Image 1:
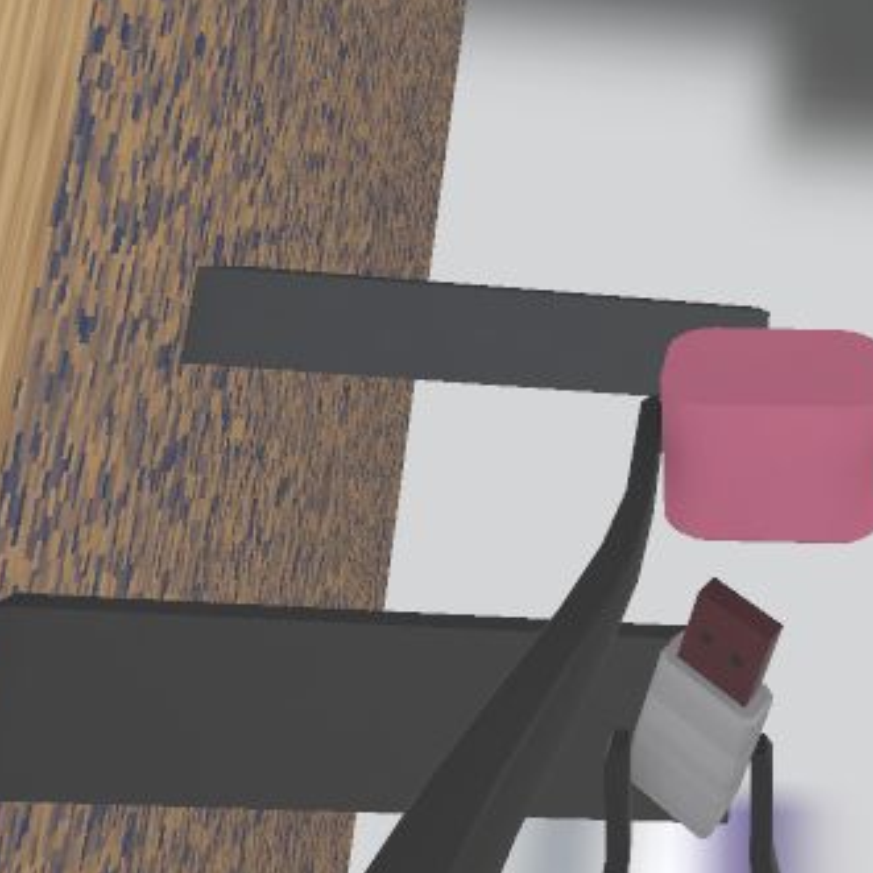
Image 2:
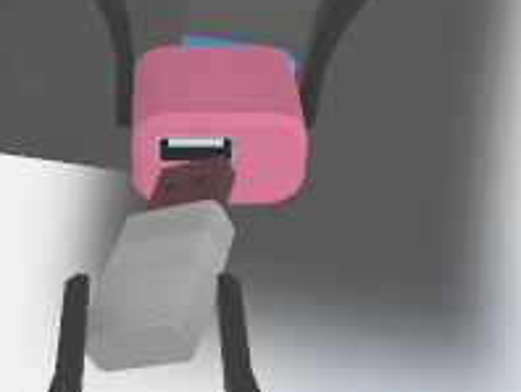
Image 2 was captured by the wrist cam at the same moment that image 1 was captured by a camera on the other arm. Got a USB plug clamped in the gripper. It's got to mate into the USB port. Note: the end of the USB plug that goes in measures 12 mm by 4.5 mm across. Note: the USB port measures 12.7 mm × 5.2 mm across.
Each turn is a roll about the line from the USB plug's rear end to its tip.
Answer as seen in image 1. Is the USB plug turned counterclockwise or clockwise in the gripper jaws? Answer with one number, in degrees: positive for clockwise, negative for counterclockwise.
28.3

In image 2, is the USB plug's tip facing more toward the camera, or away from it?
away

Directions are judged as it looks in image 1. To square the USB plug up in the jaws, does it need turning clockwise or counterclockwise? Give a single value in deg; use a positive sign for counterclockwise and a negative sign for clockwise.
28.3

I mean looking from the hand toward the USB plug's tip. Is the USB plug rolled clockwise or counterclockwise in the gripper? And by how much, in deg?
counterclockwise, 28.3 degrees
